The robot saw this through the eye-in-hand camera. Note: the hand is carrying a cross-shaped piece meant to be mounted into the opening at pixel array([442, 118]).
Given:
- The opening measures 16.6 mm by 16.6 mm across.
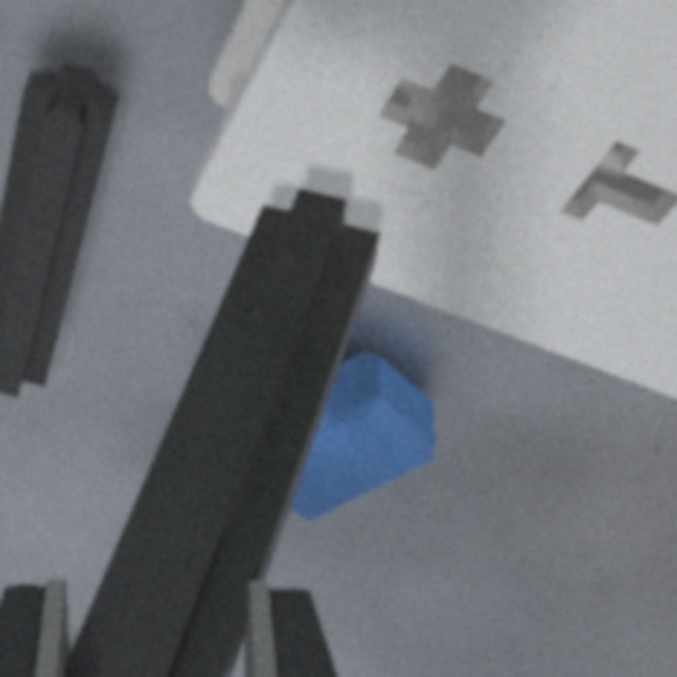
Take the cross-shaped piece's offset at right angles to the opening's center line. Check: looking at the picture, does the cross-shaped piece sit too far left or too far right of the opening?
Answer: Too far left
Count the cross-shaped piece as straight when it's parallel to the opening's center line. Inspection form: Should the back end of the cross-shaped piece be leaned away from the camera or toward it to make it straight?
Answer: The back end should be leaned 9° toward the camera.
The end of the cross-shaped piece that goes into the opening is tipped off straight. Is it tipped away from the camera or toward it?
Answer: toward
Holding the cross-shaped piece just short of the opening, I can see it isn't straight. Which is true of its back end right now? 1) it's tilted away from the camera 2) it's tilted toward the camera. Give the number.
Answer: 1
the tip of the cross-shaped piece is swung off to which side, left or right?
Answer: right
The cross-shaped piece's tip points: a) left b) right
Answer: b
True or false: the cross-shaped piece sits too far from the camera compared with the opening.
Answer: True
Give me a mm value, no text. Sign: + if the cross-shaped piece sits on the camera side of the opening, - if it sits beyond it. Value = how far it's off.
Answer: -4.7
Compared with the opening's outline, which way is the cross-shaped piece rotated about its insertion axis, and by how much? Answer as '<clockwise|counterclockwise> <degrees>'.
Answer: counterclockwise 21
